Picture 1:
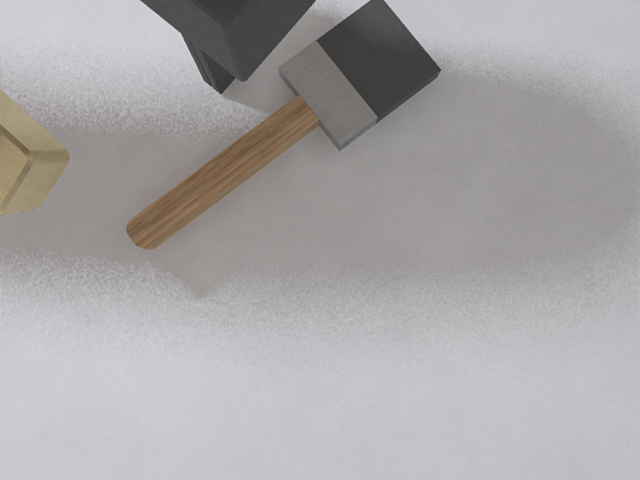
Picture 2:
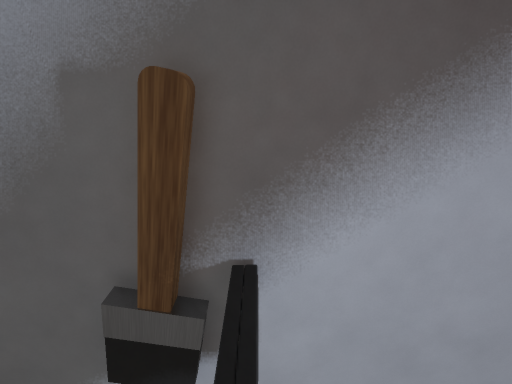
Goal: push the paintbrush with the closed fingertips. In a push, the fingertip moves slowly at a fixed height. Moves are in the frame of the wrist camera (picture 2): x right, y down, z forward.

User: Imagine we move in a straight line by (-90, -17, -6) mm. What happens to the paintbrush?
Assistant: It slides, and turns counterclockwise by about 40° (seen from above).
